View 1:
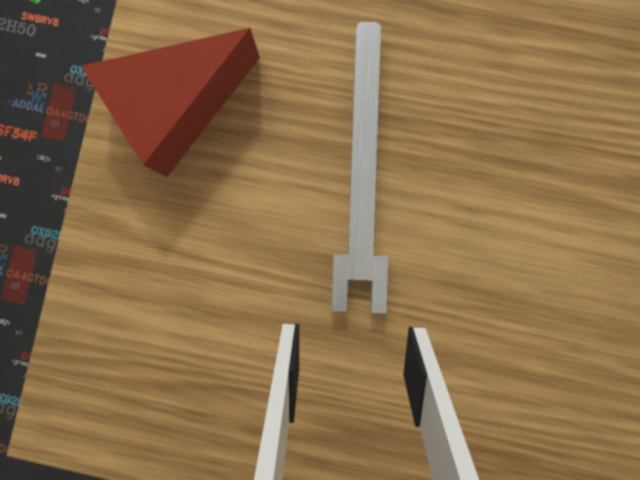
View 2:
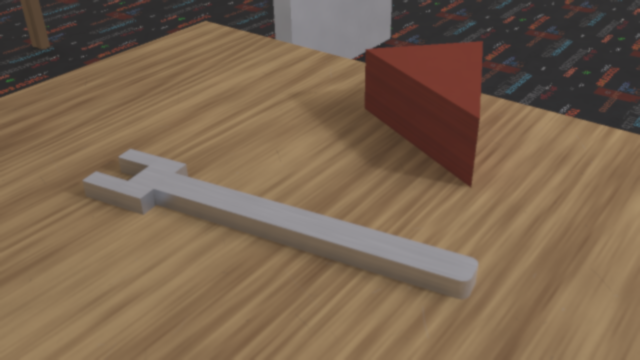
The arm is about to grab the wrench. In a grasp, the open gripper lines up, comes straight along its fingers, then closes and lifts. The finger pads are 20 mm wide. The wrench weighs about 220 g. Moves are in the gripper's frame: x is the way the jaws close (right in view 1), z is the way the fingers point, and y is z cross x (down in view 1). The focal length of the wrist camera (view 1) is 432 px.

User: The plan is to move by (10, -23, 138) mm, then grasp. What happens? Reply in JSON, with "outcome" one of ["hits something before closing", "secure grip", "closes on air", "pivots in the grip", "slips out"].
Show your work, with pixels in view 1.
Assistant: Open fingertips: (331, 182) and (390, 184)
Their height above the table: 9 mm
Way in: clear.
The fingers overlap it by 5 mm from their tips.
Width at the pads: 14 mm
Once gripped, the pads press on it head-on.
Weight: about 220 g
Center of mass: (362, 179)
The pads can hold that.
Answer: {"outcome": "secure grip"}

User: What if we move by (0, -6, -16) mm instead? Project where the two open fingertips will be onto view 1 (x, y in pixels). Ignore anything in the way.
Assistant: (295, 361) and (415, 365)

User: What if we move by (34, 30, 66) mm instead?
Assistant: (373, 319) and (445, 321)

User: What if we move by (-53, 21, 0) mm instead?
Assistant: (155, 391) and (254, 394)

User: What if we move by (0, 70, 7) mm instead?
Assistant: (300, 473) and (387, 476)

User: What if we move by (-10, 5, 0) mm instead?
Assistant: (270, 358) and (375, 361)

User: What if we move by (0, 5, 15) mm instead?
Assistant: (301, 334) and (397, 337)

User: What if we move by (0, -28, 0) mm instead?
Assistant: (299, 277) and (413, 280)
